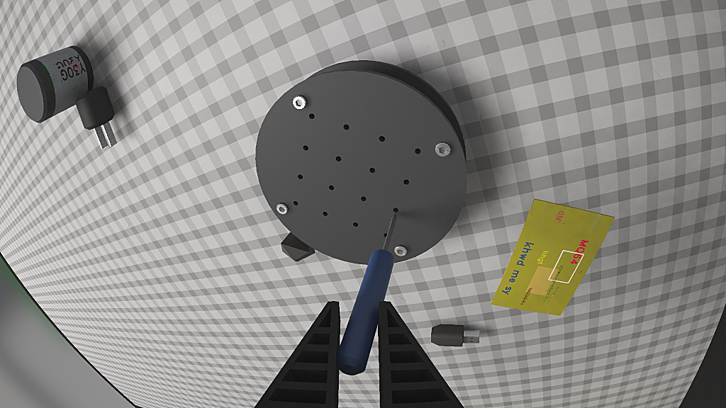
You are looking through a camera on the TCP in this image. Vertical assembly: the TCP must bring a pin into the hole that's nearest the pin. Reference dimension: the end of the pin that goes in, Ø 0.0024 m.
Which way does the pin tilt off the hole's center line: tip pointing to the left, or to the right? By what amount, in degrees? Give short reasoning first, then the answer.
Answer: Tip at (395, 213)
50 mm back along its center line: (375, 283)
If it were straight, that would be at (375, 283)
The difference has a component of 0.0 px to the left
At about 2.56 px/mm, that's 0.0 / 2.56 = 0.0 mm
Its back end leans asin(0.0 / 50) = 0° that way
Final answer: 0 degrees
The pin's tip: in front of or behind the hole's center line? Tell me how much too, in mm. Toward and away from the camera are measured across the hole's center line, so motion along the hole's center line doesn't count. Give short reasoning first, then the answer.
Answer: Tip at (395, 213), hole at (395, 210)
Gap along the axis ≈ 0.2 mm
Pushed straight in, it lands at (395, 213)
Its miss has a component of 3.3 px away from the viewer
Scale that way ≈ 1.67 px/mm
Offset = 3.3 / 1.67 = 2.0 mm
Final answer: 2.0 mm behind
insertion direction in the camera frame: [0.24, -0.53, 0.81]
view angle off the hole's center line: 34 degrees
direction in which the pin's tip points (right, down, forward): [0.24, -0.53, 0.81]
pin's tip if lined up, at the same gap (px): (395, 210)
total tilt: 0 degrees
